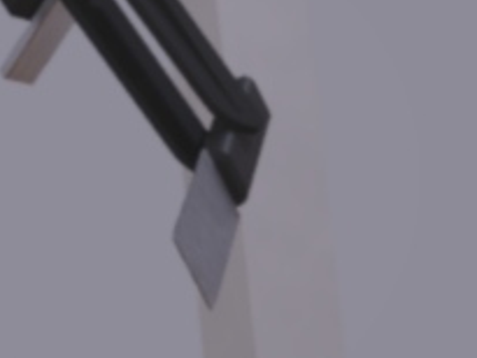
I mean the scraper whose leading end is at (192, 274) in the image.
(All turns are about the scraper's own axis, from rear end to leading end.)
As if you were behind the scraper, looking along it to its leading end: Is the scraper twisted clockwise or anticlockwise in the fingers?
Anticlockwise
